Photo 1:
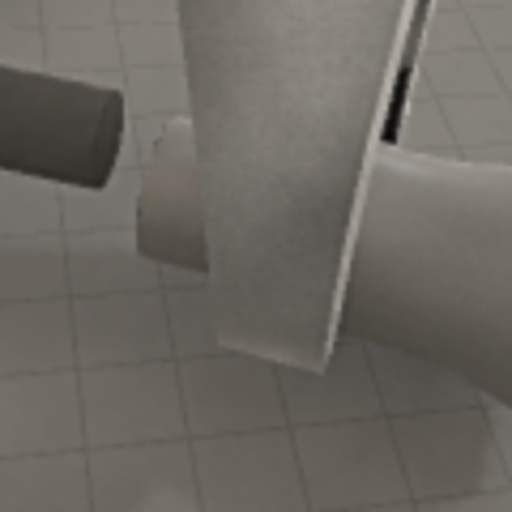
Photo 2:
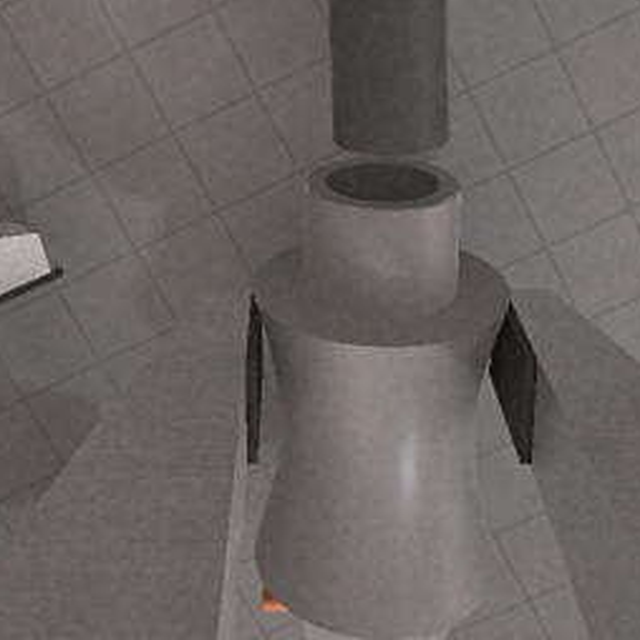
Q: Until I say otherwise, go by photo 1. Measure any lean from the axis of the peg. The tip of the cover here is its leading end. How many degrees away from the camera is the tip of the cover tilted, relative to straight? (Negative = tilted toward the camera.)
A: 2°

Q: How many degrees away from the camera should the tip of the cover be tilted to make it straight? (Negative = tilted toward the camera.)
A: -2°

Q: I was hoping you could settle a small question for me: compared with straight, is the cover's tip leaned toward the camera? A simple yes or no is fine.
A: No

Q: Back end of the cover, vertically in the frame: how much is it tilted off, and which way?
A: 2°, down

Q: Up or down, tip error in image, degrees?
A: Up 2°

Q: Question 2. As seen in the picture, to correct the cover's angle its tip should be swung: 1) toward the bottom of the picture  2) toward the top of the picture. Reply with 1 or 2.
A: 1

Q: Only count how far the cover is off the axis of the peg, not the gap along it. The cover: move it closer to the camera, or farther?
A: Closer

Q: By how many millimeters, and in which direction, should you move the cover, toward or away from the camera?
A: 3.3 mm toward the camera

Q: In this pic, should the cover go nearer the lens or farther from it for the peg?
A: Nearer

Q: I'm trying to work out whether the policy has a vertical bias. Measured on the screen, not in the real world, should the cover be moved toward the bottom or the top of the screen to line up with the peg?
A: Top

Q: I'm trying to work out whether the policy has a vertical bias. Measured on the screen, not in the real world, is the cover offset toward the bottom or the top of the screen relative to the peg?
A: Bottom

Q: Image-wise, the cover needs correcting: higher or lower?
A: Higher
